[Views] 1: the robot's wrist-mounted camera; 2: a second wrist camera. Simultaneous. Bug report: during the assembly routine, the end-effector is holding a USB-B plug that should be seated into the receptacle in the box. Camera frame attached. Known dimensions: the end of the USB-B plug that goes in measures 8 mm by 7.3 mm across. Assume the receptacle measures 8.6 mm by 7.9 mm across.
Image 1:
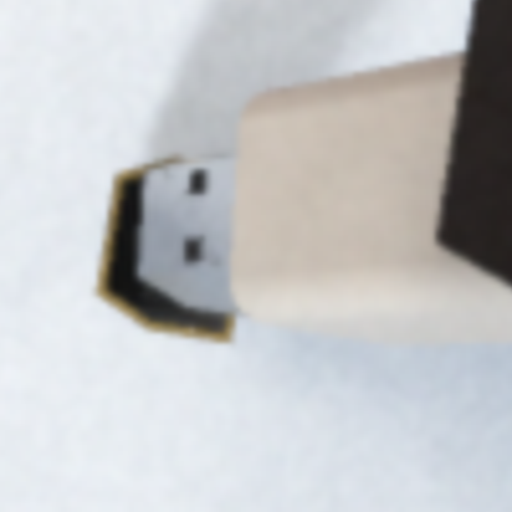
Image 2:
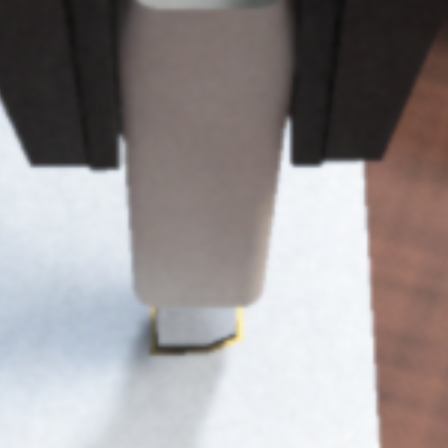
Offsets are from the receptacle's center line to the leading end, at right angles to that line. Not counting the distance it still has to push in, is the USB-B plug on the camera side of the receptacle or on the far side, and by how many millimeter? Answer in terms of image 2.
On the camera side, 1 mm.

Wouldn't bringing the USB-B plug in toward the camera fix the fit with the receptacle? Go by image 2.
No

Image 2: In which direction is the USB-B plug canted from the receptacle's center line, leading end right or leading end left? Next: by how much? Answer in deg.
left, 1.3°

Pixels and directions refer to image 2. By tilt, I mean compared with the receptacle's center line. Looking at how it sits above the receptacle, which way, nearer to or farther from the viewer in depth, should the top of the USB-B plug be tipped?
Away from the viewer

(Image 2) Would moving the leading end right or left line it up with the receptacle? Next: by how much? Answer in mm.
0 mm
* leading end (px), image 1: (199, 233)
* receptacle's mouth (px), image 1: (175, 245)
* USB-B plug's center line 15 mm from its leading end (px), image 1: (363, 214)
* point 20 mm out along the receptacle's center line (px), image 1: (395, 306)
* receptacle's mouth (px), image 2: (196, 311)
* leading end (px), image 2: (196, 306)
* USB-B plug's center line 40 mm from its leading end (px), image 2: (204, 59)
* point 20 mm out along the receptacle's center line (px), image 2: (193, 170)
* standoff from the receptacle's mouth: 2 mm
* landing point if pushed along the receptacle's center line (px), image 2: (196, 320)
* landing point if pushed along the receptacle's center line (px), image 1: (178, 228)
